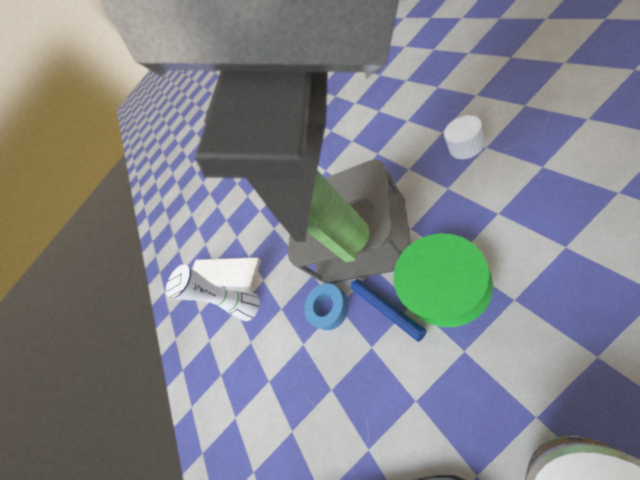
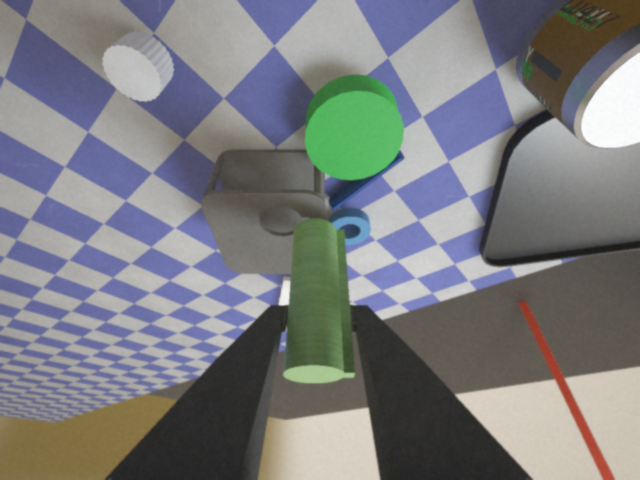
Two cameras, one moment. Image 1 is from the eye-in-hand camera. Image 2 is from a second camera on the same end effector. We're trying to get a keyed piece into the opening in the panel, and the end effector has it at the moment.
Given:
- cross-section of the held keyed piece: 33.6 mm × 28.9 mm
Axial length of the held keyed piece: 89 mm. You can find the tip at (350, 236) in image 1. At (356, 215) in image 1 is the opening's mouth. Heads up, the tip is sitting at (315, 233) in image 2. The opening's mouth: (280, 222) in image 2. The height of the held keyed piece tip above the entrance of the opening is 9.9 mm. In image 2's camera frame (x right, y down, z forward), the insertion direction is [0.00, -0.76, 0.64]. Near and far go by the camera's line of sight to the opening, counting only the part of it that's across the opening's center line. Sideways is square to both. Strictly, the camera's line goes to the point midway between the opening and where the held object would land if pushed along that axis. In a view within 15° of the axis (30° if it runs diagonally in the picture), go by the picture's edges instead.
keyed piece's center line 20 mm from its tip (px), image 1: (336, 223)
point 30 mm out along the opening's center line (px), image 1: (337, 194)
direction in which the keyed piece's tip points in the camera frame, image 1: [0.54, 0.43, 0.72]
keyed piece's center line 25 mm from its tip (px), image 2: (315, 264)
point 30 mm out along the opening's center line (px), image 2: (276, 257)
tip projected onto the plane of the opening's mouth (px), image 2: (315, 222)
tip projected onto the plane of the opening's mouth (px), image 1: (356, 242)
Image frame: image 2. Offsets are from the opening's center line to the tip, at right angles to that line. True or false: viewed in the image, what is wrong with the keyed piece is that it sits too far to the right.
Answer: True
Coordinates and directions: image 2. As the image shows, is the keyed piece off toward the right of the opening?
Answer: Yes
